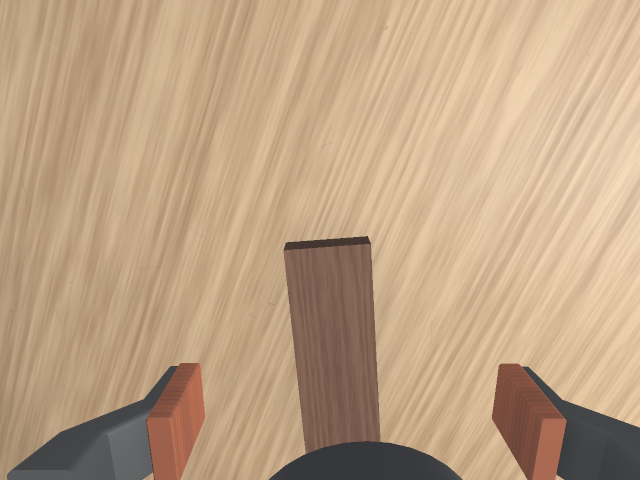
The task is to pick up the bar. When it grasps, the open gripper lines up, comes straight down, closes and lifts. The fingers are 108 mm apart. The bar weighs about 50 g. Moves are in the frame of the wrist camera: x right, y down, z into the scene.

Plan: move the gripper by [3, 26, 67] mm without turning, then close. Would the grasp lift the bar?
No
